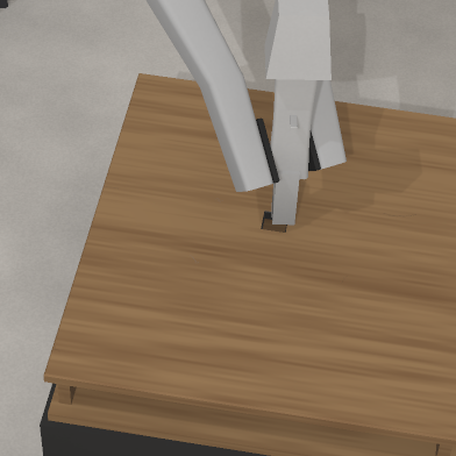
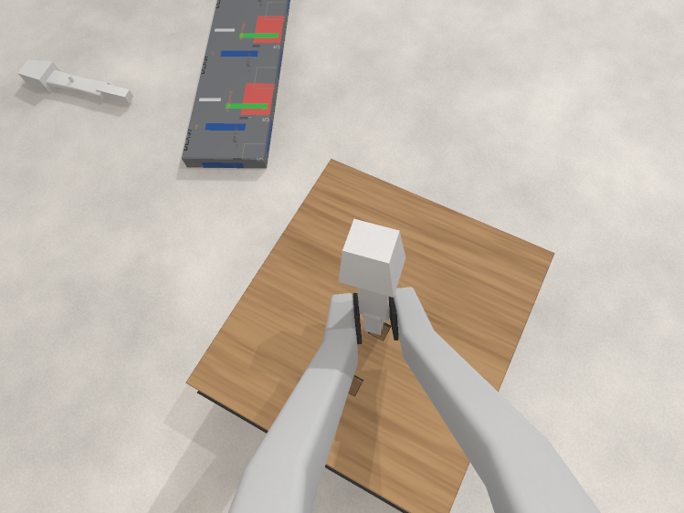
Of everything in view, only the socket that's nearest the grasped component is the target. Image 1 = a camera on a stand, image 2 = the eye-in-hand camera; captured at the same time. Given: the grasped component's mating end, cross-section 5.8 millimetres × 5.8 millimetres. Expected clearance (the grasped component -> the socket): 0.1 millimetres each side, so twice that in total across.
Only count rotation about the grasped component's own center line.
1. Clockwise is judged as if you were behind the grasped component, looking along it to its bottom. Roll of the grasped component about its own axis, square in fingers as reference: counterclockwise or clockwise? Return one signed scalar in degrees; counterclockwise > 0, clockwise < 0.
-23
